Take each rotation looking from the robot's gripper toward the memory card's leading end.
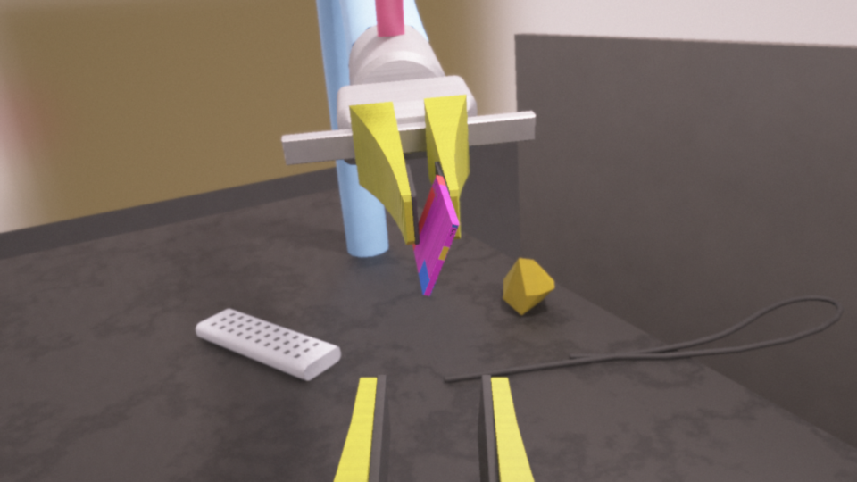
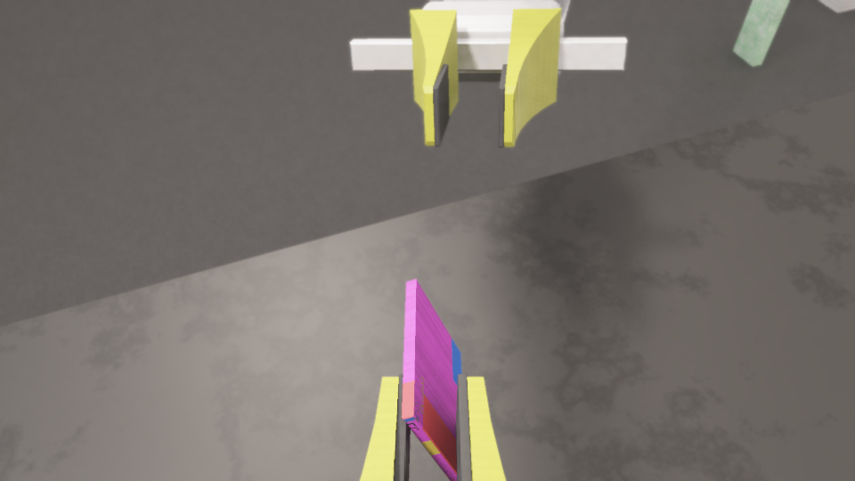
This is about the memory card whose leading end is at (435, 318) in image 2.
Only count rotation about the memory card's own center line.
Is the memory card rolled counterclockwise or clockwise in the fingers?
counterclockwise

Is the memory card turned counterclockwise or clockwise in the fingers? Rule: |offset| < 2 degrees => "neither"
counterclockwise
